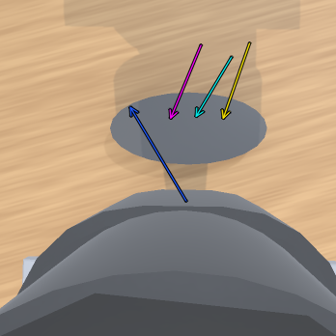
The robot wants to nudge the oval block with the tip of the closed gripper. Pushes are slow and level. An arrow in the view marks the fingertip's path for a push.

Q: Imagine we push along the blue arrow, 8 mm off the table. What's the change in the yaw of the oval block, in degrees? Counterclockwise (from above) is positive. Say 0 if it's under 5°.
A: -42
